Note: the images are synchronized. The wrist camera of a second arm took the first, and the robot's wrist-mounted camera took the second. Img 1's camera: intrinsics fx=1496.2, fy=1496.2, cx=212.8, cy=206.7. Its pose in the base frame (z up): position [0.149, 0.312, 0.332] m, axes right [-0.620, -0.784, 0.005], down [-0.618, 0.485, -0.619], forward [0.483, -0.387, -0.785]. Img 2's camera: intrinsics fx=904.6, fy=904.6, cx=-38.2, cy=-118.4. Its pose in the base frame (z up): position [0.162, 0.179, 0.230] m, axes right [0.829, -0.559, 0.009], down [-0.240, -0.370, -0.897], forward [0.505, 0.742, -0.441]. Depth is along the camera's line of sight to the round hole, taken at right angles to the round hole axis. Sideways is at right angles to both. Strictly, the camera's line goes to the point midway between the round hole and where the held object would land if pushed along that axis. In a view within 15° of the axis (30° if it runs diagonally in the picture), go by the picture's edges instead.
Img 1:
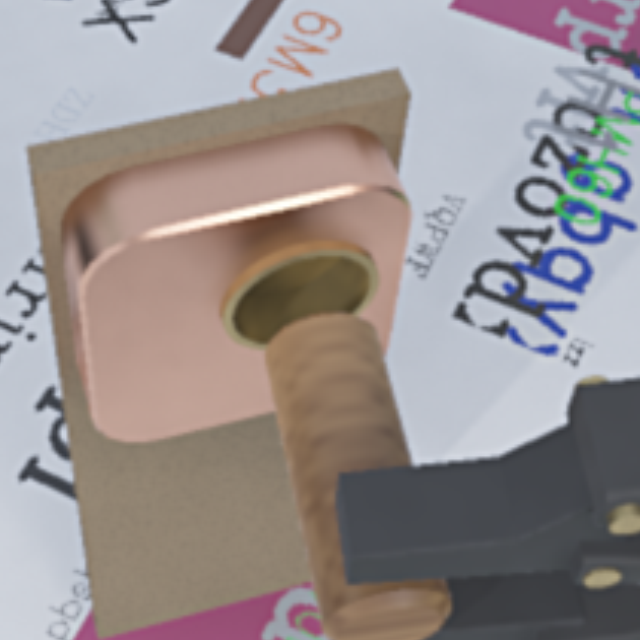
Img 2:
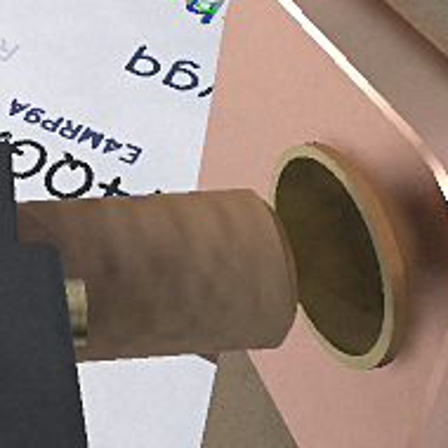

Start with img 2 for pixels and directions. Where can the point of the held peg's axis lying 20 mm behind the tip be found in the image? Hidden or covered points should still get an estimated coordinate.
(105, 275)

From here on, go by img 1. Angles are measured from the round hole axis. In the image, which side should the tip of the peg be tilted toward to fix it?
Left

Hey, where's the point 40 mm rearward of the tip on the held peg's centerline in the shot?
(379, 585)

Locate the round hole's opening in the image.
(301, 301)

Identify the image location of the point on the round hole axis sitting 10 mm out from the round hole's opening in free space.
(322, 354)

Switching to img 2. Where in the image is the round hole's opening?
(323, 252)

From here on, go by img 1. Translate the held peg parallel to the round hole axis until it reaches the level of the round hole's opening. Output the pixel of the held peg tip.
(304, 301)

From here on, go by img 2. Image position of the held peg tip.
(271, 265)

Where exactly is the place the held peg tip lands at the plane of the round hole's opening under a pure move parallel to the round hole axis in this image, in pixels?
(325, 255)

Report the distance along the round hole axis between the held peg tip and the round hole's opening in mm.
7.2 mm

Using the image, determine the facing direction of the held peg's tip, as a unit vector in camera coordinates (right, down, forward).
[1.00, -0.03, 0.08]

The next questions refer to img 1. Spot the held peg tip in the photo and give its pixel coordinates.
(319, 338)
